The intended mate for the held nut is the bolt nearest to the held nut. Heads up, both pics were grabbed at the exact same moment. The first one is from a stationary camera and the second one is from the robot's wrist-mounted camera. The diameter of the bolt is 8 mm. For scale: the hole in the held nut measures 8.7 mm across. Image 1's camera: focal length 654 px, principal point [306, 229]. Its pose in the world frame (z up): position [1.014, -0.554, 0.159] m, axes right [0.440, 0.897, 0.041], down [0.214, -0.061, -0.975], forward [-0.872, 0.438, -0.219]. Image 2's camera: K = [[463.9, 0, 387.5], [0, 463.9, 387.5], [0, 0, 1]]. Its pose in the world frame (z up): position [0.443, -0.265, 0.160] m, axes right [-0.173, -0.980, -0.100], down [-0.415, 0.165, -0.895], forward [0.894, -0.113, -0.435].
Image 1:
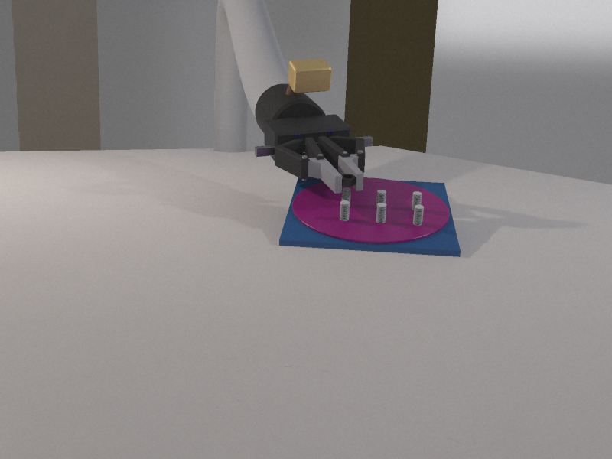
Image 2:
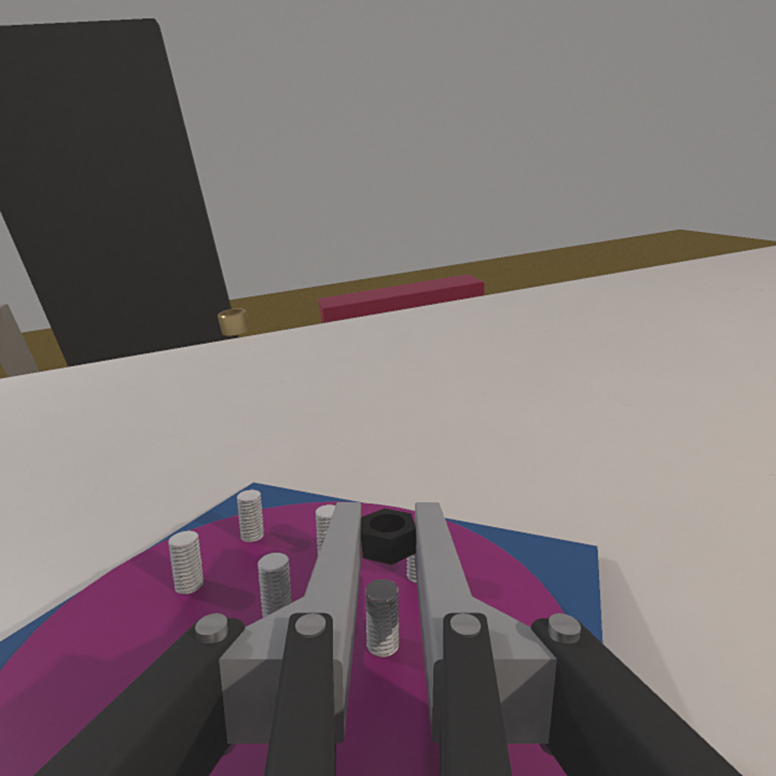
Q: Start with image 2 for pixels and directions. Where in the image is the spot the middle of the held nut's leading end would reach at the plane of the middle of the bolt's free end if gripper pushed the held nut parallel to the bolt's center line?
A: [388, 573]

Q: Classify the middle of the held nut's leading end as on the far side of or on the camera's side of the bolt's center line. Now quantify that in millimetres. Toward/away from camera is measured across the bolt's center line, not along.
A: 6 mm to the far side

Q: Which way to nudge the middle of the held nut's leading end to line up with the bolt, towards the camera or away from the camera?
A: Towards

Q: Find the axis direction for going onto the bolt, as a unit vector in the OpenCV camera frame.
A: [0.01, 0.97, 0.23]

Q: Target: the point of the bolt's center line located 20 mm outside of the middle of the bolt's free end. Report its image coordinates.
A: [380, 511]

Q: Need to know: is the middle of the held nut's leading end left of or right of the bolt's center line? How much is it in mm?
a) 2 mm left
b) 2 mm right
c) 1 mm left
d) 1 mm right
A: b

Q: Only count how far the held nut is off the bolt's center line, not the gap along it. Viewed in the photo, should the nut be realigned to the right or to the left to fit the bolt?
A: Left

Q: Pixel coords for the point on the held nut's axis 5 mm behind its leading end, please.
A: [387, 529]

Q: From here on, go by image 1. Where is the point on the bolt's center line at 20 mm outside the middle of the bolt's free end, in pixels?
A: [347, 167]

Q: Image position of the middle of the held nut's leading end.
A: [347, 184]

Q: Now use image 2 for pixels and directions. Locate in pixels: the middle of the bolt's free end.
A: [381, 588]

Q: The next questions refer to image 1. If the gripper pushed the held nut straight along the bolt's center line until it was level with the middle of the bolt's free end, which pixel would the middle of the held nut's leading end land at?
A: [347, 191]

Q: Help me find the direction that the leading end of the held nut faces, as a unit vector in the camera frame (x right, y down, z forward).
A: [-0.04, 0.90, 0.43]

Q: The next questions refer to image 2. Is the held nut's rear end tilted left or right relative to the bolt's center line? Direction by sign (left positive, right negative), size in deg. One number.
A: +1

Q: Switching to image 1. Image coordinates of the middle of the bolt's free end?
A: [346, 189]

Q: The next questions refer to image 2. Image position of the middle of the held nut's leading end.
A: [388, 547]
